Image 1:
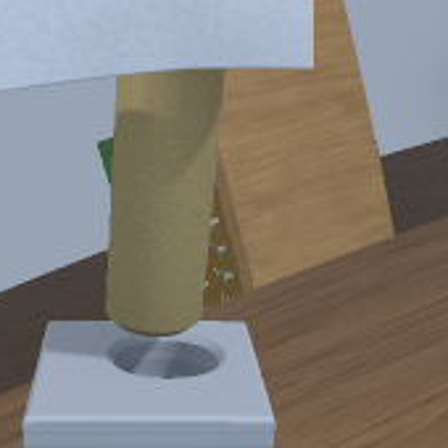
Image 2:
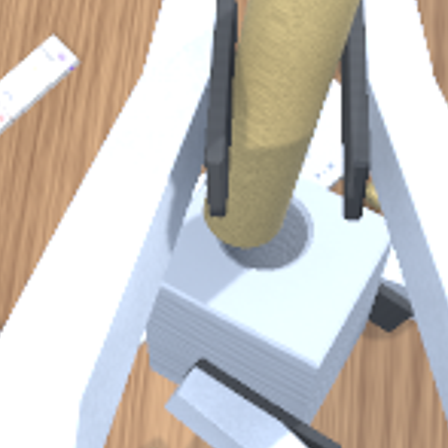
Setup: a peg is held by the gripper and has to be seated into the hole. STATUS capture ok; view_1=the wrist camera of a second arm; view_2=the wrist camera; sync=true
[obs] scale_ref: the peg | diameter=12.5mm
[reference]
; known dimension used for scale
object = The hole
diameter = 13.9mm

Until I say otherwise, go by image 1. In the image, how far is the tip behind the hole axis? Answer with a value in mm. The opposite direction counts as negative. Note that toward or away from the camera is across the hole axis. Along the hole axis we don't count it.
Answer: 3.2

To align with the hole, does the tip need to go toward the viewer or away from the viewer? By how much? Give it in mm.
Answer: toward, 3.2 mm

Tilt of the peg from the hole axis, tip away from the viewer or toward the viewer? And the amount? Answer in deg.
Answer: away, 5 degrees

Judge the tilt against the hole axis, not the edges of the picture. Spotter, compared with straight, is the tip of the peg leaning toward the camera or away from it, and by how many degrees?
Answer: Away from the camera, 5°

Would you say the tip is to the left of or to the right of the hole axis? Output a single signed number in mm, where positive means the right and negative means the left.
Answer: -1.8

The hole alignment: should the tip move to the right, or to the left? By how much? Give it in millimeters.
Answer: right, 1.8 mm
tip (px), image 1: [152, 319]
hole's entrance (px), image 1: [166, 353]
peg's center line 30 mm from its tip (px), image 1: [169, 95]
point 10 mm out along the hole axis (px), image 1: [167, 281]
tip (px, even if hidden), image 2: [242, 216]
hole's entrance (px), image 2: [264, 228]
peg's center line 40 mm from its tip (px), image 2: [288, 52]
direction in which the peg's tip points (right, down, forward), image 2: [-0.18, 0.62, 0.76]
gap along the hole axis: 3.5 mm
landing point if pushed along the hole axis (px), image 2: [241, 227]
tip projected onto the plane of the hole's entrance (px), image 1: [152, 344]
